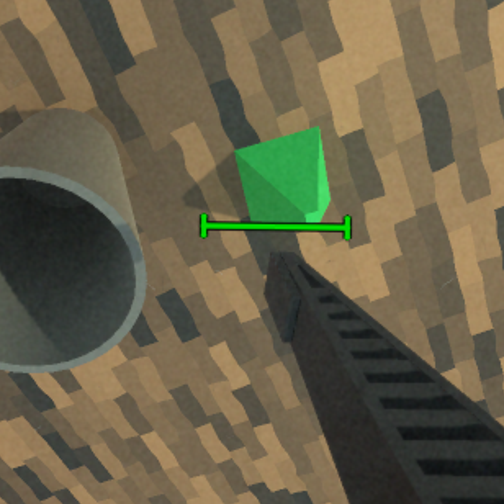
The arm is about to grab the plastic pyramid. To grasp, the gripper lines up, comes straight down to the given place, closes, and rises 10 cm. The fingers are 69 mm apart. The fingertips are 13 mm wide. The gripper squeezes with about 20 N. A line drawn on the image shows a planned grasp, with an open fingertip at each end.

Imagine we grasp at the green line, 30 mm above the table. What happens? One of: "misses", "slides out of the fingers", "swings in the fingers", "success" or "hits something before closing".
slides out of the fingers
